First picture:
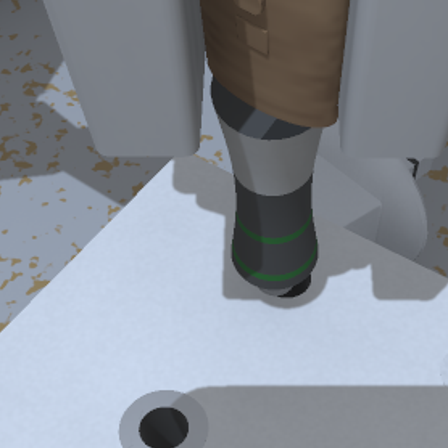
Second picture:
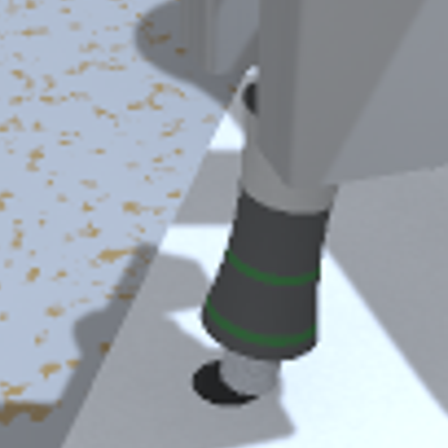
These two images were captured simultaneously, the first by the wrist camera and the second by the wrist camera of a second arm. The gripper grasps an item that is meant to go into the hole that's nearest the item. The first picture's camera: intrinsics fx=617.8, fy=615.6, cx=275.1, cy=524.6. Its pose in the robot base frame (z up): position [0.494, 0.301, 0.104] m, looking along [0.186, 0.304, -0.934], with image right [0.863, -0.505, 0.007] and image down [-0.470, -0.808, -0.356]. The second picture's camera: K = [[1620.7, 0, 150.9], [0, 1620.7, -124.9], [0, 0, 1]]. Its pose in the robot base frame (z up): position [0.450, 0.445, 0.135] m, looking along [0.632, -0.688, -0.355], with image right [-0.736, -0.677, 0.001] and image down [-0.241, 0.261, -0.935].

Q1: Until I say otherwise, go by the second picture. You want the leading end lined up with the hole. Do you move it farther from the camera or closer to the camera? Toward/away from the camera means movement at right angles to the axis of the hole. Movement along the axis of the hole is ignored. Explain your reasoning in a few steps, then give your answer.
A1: The second picture: leading end at (248, 377), hole at (228, 382)
The first picture: leading end at (275, 278), hole at (286, 278)
Let g be the gap along the axis, d the offset away from the second picture's camera, and s the offset to the right in the second picture
s ≈ 1.8 mm
In the second picture it looks 0.5 mm out along the axis: 0.79 g + 0.62 d = 0.5
In the first picture it looks -1.5 mm across the axis (right is positive): 0.95 d - 0.33 s = -1.5
Solving: g = 1.4 mm, d = -1.0 mm
Answer: farther
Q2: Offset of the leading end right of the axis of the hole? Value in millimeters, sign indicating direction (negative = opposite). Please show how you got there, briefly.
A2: Leading end at (248, 377), hole at (228, 382)
Gap along the axis ≈ 1.4 mm
Pushed straight in, it lands at (248, 390)
Its miss has a component of 20.1 px right
Scale that way ≈ 11.13 px/mm
Offset = 20.1 / 11.13 = 1.8 mm
Answer: 1.8
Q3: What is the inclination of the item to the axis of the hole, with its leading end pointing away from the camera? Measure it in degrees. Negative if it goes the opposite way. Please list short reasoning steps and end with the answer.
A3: If it were straight, the item would be seen about 52° from end-on
It's seen about 55° from end-on
Its upper end leans 55 - 52 = 3° farther from the camera, so its leading end points closer to the camera
Answer: -3
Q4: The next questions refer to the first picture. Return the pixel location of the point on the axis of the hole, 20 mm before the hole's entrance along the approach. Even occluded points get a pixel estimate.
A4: (291, 135)
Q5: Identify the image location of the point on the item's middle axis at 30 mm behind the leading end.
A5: (271, 59)
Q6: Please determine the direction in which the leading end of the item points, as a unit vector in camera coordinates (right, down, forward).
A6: [0.01, 0.21, 0.98]
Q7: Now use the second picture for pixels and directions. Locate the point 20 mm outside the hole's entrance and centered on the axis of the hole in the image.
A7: (232, 191)
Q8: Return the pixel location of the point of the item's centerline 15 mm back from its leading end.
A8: (278, 233)
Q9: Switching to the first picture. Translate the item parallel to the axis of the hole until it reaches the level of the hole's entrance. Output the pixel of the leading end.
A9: (275, 286)
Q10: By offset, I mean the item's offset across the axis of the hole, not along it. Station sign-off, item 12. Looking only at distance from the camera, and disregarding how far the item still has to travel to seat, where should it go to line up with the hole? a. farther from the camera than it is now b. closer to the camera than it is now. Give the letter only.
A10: a
